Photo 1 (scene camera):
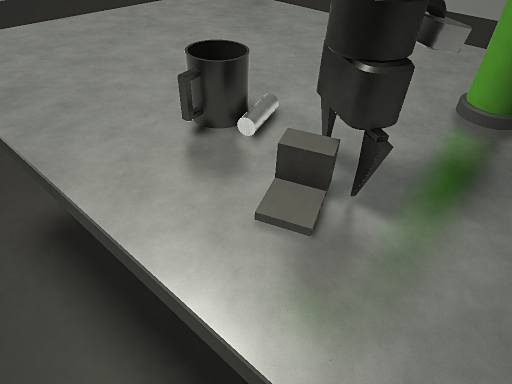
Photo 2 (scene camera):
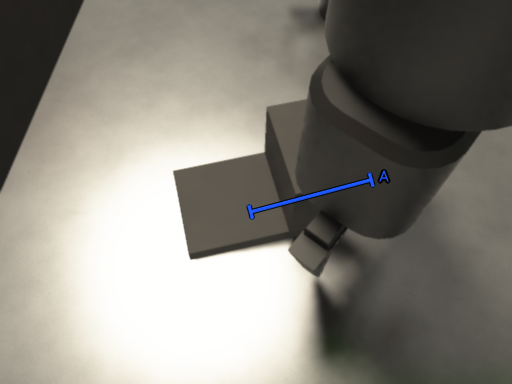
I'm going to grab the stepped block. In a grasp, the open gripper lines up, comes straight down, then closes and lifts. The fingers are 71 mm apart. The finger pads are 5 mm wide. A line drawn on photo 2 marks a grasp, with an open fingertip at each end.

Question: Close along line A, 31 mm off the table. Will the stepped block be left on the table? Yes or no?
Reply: No
